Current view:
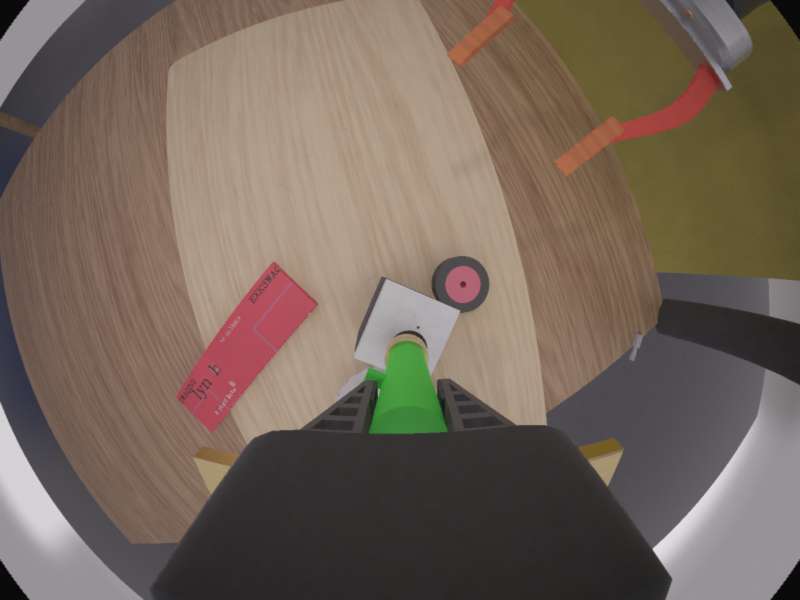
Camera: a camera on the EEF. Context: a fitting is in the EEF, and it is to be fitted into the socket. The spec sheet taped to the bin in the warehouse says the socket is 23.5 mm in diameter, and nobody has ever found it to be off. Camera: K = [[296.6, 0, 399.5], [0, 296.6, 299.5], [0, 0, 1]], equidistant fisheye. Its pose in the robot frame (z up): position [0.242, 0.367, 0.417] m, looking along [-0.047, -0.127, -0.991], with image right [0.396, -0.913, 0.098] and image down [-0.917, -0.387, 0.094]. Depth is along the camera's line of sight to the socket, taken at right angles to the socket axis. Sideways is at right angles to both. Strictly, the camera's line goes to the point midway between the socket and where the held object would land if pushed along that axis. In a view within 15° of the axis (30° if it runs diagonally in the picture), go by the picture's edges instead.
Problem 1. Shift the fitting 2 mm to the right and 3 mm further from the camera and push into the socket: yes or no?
No. Tilt the fitting's back end 8° to the right and 3° nearer to the camera, pivoting on its tip. Then make that move, and slide it straight in.

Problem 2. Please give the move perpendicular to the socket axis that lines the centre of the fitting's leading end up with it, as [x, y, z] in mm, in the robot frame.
[-0.5, -3.8, 0.0]

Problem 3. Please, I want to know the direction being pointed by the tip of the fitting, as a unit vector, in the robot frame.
[0.13, -0.06, -0.99]

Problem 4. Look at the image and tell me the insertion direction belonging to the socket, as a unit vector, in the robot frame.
[0.00, 0.00, -1.00]
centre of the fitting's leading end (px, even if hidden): (406, 353)
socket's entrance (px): (408, 348)
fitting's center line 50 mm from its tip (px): (407, 397)
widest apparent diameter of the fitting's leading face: 39 px
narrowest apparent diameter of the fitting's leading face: 36 px
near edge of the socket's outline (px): (400, 332)
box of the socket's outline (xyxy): [389, 330, 427, 366]
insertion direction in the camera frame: [-0.10, -0.09, 0.99]
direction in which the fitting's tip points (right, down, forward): [0.01, -0.19, 0.98]
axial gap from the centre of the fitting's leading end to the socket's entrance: 16 mm
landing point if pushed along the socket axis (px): (403, 345)
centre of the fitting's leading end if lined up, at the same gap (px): (412, 356)
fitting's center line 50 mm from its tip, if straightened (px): (421, 386)
